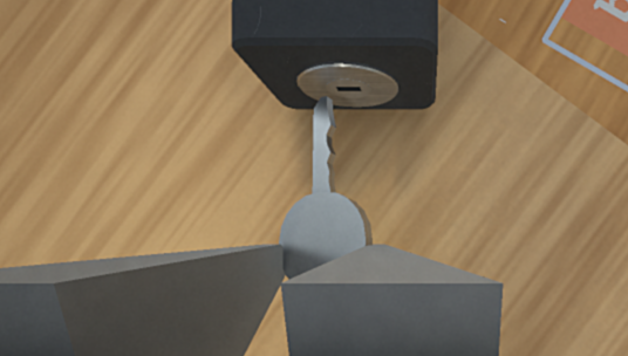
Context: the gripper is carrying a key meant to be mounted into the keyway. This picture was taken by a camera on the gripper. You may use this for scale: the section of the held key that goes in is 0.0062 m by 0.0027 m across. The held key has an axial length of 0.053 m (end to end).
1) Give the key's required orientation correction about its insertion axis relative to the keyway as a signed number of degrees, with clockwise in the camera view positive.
22°
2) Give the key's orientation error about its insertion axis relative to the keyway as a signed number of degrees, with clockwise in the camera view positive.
-22°
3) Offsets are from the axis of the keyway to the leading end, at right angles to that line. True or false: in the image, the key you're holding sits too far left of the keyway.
True
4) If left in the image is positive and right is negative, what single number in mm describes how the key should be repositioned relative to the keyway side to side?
-6 mm
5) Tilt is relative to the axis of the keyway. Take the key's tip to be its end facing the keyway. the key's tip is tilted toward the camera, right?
no
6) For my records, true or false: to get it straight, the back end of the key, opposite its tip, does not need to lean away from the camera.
False
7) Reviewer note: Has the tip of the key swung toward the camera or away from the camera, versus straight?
The tip has swung 2° away from the camera.
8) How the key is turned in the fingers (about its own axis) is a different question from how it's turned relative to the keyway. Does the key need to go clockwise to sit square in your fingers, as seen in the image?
Yes
